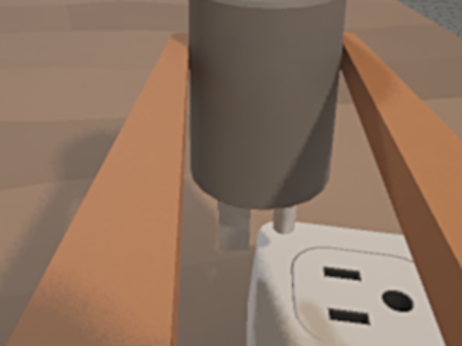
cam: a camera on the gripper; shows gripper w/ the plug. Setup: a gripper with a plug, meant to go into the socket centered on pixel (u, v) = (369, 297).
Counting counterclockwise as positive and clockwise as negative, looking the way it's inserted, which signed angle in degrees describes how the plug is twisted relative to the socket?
5°

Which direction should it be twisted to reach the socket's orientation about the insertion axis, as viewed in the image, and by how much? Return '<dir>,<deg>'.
clockwise,5

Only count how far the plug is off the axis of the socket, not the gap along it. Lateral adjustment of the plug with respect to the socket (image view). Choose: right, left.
Right

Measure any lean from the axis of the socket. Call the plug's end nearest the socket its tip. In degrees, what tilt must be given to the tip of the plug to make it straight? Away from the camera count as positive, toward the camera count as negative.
-4°

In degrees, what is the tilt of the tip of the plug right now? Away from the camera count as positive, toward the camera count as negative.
+4°

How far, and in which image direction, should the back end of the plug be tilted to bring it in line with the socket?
4° to the right

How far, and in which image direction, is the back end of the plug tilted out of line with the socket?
4° to the left

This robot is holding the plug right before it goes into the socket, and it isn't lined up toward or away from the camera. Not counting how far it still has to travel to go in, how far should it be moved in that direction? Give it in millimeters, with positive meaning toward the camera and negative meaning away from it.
+2 mm

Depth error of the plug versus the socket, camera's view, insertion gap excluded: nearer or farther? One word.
farther

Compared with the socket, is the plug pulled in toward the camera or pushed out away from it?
Pushed out
